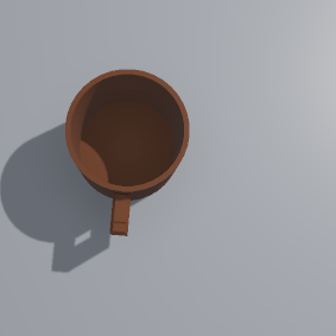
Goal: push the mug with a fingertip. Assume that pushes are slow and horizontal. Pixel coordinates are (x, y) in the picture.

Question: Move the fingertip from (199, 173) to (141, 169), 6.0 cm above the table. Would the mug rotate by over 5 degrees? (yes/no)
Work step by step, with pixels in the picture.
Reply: In the picture, it goes mostly left.
The center of mass is at (126, 149). Projected to the push's height, it's at (126, 142).
The push's line passes below the center of mass.
Pushing left, below the center of mass, turns it clockwise.
Answer: yes
